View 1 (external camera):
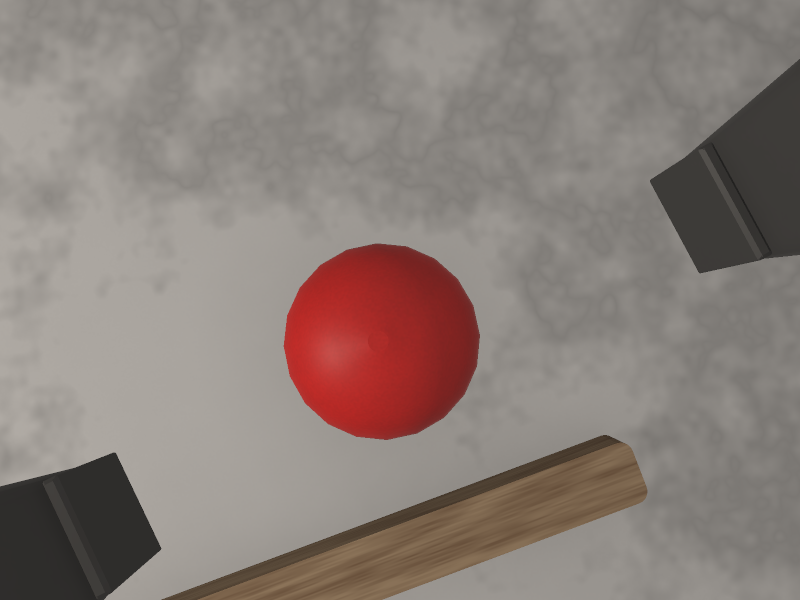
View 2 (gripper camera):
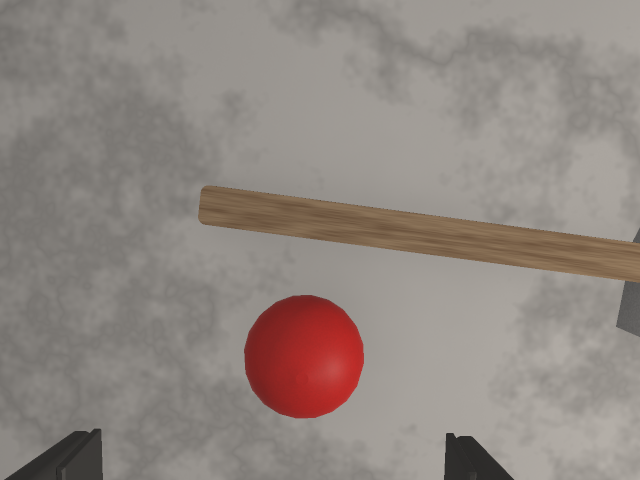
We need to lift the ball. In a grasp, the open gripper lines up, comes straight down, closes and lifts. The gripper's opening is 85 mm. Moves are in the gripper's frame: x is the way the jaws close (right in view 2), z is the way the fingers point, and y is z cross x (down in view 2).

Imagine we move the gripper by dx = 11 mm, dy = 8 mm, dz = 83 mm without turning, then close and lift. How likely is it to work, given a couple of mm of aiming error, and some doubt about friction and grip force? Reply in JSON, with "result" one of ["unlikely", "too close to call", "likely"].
{"result": "too close to call"}

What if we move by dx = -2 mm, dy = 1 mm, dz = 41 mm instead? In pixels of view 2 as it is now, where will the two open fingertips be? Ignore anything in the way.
(156, 390) and (405, 393)

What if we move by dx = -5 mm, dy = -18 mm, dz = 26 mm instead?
(126, 350) and (406, 354)
